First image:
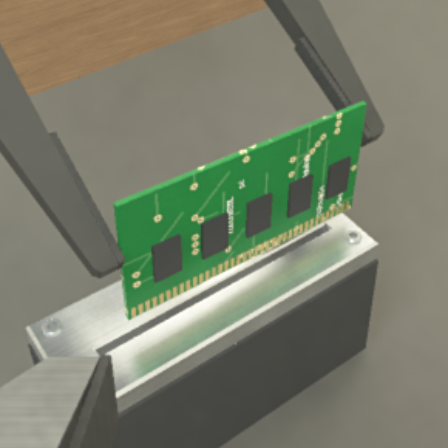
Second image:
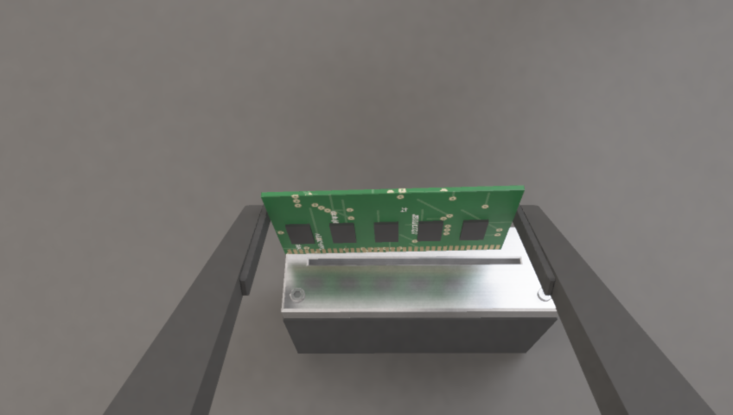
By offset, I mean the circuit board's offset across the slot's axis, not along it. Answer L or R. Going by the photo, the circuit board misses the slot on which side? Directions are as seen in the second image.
L

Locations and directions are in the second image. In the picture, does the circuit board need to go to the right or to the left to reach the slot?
It needs to go to the right.

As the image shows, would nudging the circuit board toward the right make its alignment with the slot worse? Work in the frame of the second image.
No

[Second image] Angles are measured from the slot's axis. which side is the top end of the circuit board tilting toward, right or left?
left
